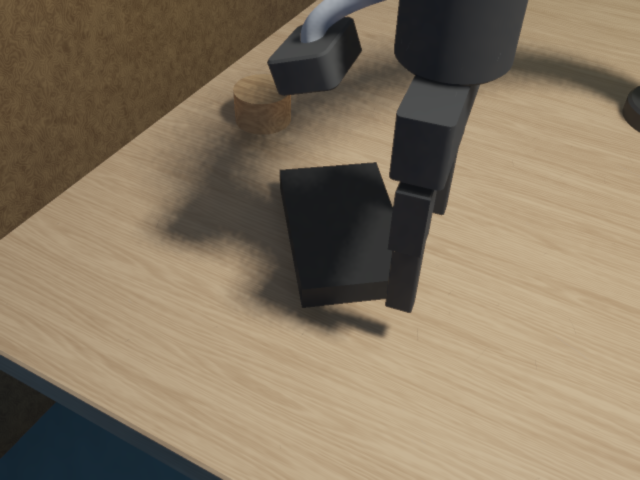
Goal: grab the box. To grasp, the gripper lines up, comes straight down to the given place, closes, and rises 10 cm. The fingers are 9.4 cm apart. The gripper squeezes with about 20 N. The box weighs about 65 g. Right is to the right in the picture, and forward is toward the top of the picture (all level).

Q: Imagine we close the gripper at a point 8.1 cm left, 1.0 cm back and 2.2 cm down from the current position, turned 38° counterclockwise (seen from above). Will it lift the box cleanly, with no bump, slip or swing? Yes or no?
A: No
